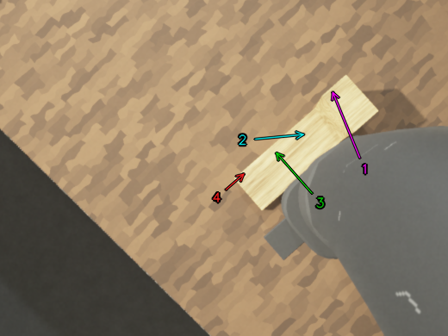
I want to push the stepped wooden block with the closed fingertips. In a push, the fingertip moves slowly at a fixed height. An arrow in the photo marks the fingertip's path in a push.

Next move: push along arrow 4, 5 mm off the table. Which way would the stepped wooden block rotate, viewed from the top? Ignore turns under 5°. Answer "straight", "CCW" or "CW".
straight
